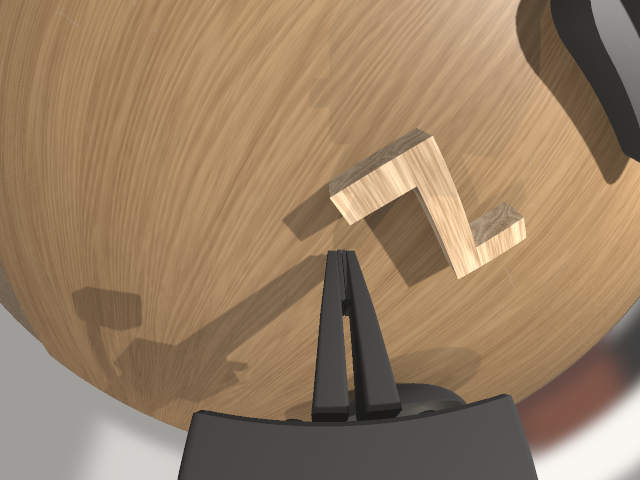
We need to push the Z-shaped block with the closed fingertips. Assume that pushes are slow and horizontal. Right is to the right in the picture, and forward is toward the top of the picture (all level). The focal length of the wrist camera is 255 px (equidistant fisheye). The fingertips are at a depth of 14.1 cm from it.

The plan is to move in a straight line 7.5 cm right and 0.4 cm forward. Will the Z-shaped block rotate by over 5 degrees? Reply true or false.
true

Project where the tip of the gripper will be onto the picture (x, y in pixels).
(462, 251)
